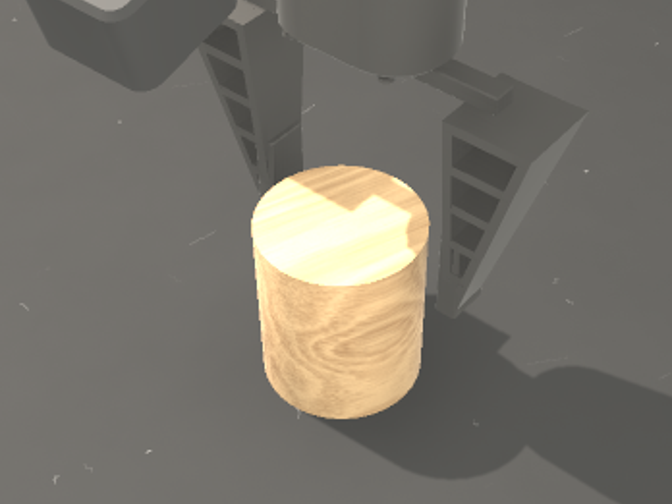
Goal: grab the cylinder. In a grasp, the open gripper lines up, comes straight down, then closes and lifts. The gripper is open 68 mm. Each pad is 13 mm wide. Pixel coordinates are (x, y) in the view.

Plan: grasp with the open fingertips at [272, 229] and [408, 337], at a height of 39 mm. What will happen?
It's held firmly, and lifts cleanly.
